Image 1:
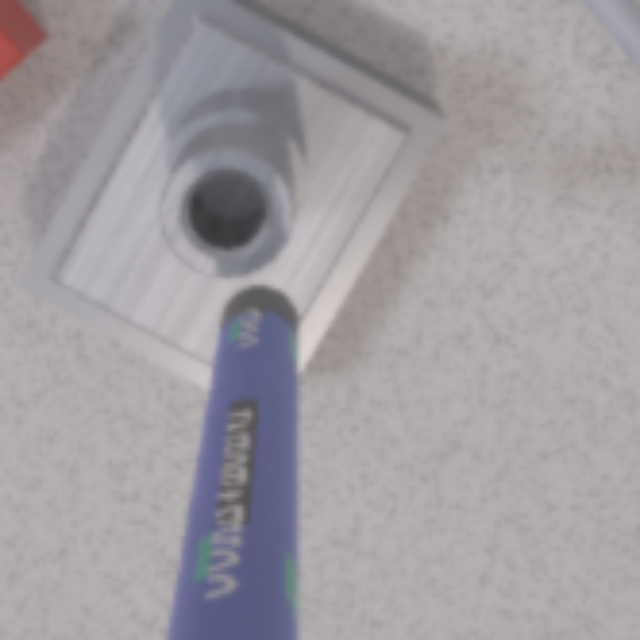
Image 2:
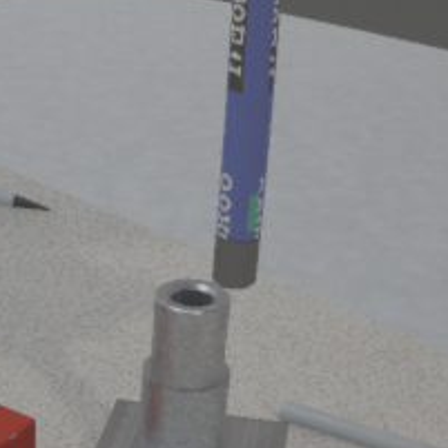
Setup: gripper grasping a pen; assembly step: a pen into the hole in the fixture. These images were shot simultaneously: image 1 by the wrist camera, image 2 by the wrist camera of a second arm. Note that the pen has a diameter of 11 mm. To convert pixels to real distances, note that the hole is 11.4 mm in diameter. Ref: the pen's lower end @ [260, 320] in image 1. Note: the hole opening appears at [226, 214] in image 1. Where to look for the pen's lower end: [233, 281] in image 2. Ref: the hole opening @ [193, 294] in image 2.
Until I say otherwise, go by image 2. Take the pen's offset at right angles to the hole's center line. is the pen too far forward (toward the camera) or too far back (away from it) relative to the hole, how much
too far forward, 10.2 mm
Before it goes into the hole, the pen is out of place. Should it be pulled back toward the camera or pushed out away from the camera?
Pushed out
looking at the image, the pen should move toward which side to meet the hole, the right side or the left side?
the left side
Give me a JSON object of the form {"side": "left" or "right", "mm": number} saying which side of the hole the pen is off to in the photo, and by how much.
{"side": "right", "mm": 10.0}
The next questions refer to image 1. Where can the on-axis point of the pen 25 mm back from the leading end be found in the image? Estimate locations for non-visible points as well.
[255, 376]
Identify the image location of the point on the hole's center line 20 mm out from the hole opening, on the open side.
[219, 247]
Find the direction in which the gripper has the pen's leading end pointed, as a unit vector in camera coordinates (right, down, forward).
[0.00, -0.06, 1.00]
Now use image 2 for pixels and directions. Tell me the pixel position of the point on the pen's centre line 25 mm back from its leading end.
[242, 187]
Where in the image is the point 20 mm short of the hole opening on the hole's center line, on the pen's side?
[198, 224]
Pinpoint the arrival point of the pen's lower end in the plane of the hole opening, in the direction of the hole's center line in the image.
[230, 315]
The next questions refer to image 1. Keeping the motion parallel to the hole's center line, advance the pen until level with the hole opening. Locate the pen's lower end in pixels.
[261, 301]
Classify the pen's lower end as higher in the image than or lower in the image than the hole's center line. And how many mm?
13.3 mm lower
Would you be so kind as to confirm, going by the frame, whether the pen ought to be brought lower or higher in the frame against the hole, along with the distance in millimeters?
Higher, 13.3 mm
